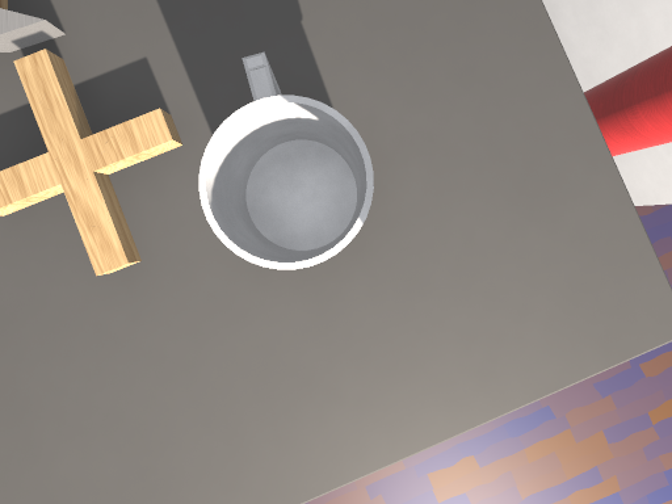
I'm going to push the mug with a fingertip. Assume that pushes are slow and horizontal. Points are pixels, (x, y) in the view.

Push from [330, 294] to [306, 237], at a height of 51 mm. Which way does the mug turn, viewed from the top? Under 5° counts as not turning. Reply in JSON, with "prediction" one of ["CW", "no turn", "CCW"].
{"prediction": "no turn"}
